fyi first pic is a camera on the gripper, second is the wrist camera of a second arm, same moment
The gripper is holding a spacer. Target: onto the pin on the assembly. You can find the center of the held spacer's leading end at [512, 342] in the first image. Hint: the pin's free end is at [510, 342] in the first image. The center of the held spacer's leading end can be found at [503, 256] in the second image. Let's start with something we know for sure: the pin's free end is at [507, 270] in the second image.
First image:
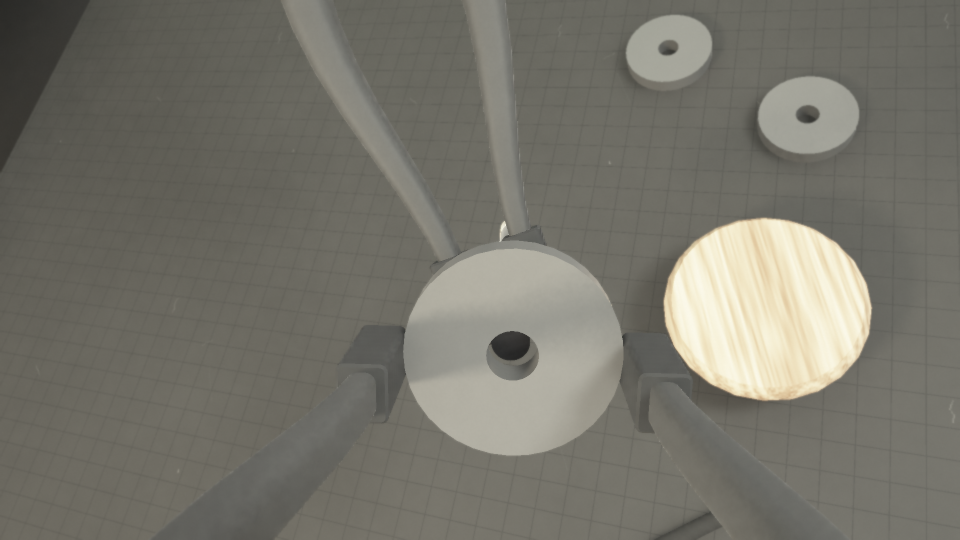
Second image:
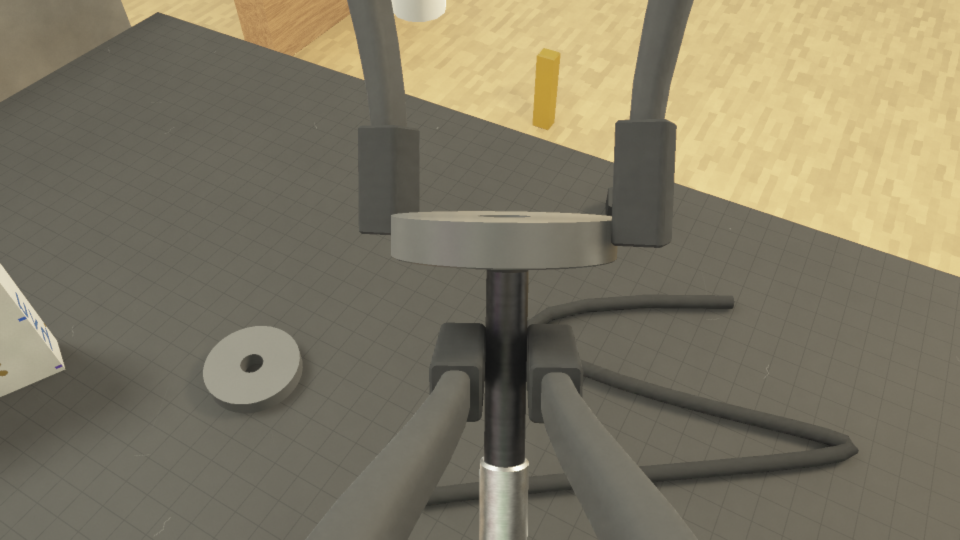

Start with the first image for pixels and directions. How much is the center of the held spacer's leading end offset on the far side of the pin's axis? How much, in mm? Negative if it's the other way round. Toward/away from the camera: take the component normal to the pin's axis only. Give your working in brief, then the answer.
The first image: leading end at [512, 342], pin at [510, 342]
The second image: leading end at [503, 256], pin at [507, 270]
Let g be the gap along the axis, d the offset away from the first image's camera, and s the offset to the right in the first image
s ≈ 0.5 mm
In the first image it looks 0.0 mm out along the axis: 0.34 g + 0.94 d = 0.0
In the second image it looks 2.7 mm out along the axis: 0.99 g + 0.12 d + 0.05 s = 2.7
Solving: g = 2.8 mm, d = -1.0 mm
Final answer: -1.0
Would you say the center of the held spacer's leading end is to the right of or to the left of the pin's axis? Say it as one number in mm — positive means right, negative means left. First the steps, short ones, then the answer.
Leading end at [512, 342], pin at [510, 342]
Gap along the axis ≈ 2.9 mm
Pushed straight on, it lands at [512, 337]
Its miss has a component of 2.2 px right
Scale that way ≈ 4.64 px/mm
Offset = 2.2 / 4.64 = 0.5 mm
Final answer: 0.5
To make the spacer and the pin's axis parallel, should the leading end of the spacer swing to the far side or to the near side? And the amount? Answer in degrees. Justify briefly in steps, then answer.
Leading end at [512, 342]
10 mm back along its center line: [512, 359]
If it were straight, that would be at [512, 359]
The difference has a component of 0.0 px to the near side
At about 4.73 px/mm, that's 0.0 / 4.73 = 0.0 mm
Its rear end leans asin(0.0 / 10) = 0° that way
Final answer: 0 deg
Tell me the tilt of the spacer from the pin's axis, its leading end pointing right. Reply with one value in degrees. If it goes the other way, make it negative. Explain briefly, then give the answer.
Leading end at [512, 342]
10 mm back along its center line: [512, 359]
If it were straight, that would be at [512, 359]
The difference has a component of 0.0 px right
At about 5.05 px/mm, that's 0.0 / 5.05 = 0.0 mm
Its rear end leans asin(0.0 / 10) = 0° that way
Final answer: 0
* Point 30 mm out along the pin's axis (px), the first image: [508, 401]
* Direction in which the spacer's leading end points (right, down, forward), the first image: [0.05, -0.25, 0.97]
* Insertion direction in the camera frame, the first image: [0.05, -0.25, 0.97]
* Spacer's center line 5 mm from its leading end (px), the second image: [503, 231]
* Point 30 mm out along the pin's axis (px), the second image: [510, 117]
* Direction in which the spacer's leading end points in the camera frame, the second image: [-0.01, 0.99, 0.12]
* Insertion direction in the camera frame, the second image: [-0.01, 0.99, 0.12]
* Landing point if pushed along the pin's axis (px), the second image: [503, 270]
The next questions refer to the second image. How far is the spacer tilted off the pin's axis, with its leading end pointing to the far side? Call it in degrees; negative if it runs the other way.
0
